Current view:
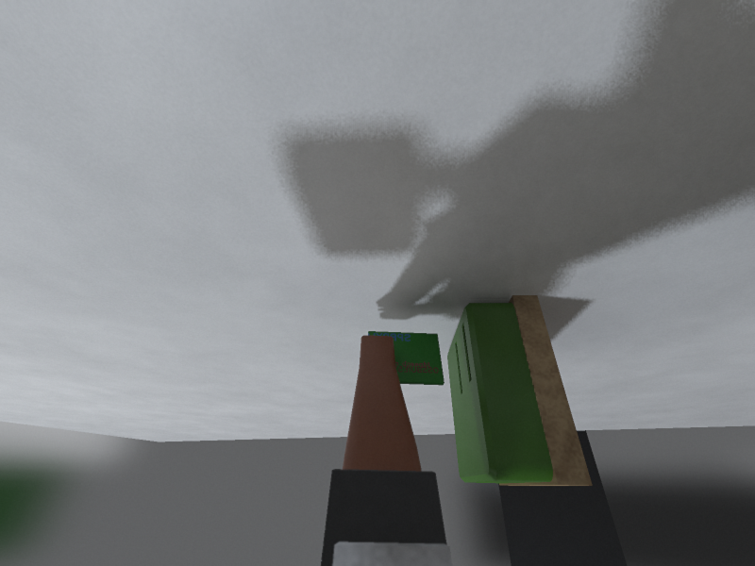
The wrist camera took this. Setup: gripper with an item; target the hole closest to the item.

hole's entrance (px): (466, 351)
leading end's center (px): (440, 358)
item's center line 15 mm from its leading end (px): (406, 356)
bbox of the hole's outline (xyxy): [462, 323, 471, 381]
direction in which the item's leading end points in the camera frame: [1.00, 0.04, 0.03]
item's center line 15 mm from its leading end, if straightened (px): (406, 358)
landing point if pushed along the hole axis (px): (467, 358)
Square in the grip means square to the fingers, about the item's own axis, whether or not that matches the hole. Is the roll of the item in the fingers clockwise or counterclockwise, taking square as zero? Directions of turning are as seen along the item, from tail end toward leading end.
clockwise
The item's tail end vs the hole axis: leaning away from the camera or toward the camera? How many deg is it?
6° toward
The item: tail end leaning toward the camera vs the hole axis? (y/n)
yes
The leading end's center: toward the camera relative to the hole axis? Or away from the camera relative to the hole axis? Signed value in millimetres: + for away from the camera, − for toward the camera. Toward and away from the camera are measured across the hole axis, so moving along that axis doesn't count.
-2.0
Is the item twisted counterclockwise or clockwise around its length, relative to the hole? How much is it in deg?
10° counterclockwise
